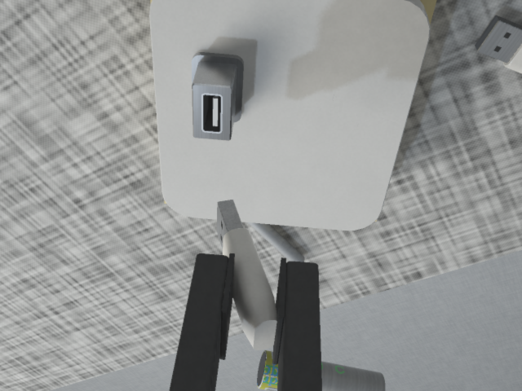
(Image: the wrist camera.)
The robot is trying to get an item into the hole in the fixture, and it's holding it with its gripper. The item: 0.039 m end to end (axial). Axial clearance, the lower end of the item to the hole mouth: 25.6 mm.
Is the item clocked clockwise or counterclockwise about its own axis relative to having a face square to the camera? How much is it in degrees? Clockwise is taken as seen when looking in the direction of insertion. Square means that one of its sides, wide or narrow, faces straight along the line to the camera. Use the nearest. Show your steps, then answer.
Across its leading end, its midline runs from (216, 216) to (232, 214)
Square to the camera, that would run from (217, 218) to (232, 212)
So it's rolled about 14° clockwise
Answer: 14° clockwise

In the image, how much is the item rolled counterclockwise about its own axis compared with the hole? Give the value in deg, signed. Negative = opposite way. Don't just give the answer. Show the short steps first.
Across its leading end, its midline runs from (216, 216) to (232, 214)
Matched to the hole, that would run from (216, 216) to (232, 214)
So it's rolled about 0°
Answer: 0

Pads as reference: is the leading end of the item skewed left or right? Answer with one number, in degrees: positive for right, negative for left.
-20

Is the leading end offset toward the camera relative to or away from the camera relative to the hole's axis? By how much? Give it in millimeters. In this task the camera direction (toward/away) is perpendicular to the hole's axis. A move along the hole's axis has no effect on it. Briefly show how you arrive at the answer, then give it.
Leading end at (224, 215), hole at (211, 113)
Gap along the axis ≈ 25.6 mm
Pushed straight in, it lands at (233, 158)
Its miss has a component of 39.8 px away from the camera
Scale that way ≈ 2.68 px/mm
Offset = 39.8 / 2.68 = 14.9 mm
Answer: 14.9 mm away

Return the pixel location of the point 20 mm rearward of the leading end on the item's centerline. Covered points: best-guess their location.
(243, 270)

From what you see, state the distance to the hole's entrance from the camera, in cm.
16.9 cm
